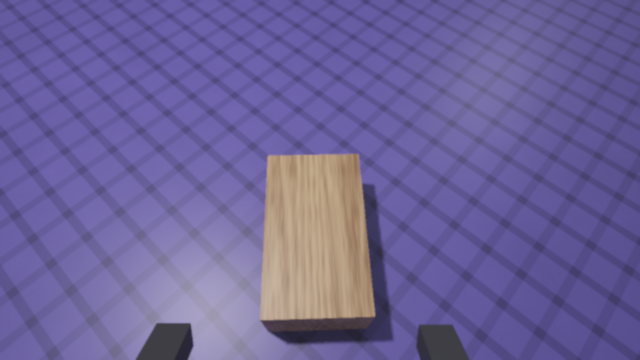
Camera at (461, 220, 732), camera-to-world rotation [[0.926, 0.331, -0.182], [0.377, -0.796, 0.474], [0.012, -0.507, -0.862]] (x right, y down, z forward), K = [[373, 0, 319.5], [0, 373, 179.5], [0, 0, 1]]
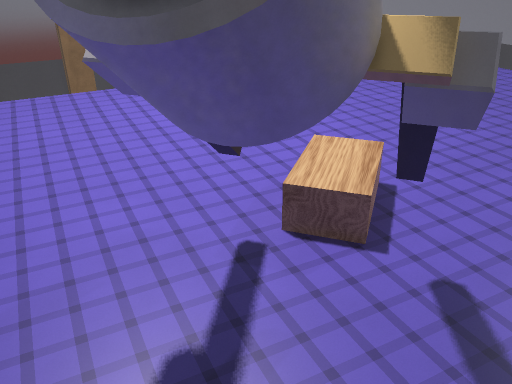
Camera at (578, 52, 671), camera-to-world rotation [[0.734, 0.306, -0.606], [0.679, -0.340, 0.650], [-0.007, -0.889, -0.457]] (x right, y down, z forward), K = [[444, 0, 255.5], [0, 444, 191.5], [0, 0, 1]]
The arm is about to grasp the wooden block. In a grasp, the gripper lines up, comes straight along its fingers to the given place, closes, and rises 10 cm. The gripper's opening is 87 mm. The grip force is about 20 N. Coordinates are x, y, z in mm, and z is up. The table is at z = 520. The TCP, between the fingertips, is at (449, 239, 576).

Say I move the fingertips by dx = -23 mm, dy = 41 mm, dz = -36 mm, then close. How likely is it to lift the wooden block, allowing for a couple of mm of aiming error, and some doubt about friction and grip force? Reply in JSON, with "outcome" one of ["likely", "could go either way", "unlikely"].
{"outcome": "likely"}
